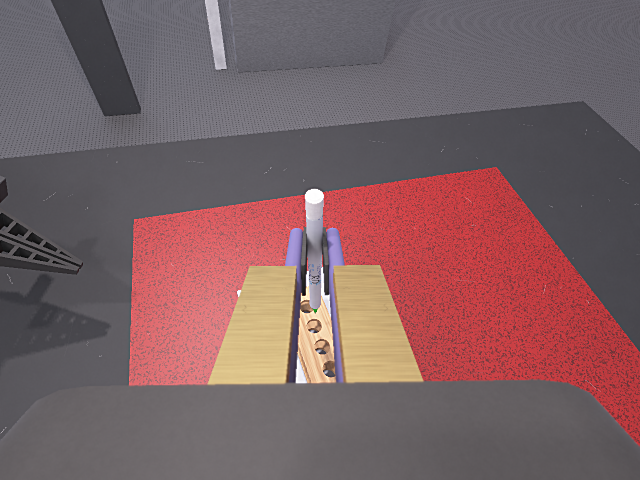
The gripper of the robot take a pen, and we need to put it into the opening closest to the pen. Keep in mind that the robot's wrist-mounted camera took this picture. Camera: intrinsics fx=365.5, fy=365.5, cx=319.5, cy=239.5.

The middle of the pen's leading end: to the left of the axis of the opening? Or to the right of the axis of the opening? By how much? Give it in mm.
0.7 mm left
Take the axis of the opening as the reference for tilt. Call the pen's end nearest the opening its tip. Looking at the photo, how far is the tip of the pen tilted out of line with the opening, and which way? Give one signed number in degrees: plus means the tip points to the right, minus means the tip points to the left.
3°
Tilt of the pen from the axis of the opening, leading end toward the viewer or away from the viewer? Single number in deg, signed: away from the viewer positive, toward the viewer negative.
4
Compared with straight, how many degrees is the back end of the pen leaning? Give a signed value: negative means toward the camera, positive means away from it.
-4°
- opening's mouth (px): (314, 325)
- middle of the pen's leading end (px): (315, 313)
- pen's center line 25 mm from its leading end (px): (315, 299)
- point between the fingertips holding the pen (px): (314, 240)
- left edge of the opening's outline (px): (306, 324)
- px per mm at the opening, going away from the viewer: 1.2
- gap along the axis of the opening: 22.4 mm
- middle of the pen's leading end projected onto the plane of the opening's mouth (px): (313, 325)
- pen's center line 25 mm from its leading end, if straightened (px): (317, 297)
